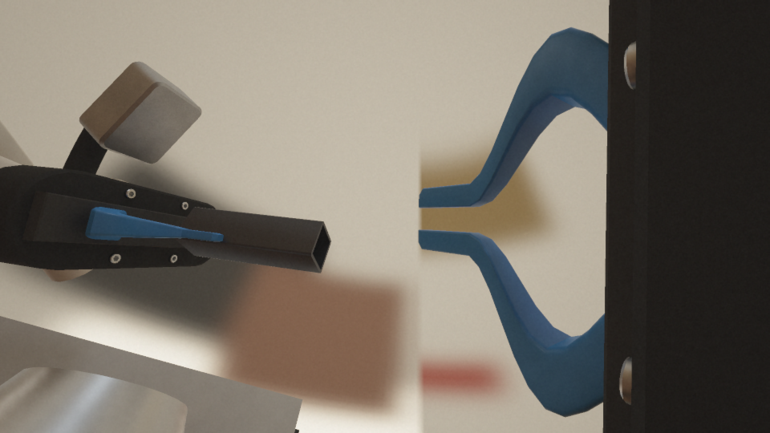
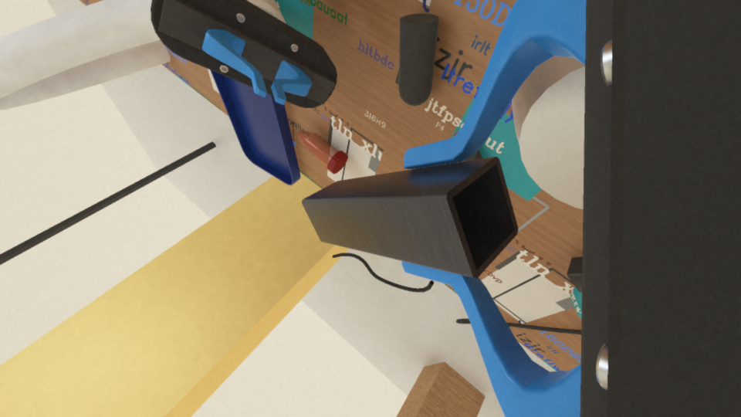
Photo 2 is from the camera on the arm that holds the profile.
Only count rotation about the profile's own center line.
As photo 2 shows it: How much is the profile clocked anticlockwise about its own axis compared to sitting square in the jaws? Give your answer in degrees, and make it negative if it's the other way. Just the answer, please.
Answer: 29

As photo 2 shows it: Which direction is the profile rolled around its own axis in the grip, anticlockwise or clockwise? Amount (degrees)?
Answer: Anticlockwise, 29°

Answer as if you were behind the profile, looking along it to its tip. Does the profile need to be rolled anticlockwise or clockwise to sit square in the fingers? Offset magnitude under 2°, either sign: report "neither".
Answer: Clockwise

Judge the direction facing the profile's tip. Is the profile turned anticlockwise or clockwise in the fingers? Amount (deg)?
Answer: Clockwise, 29°
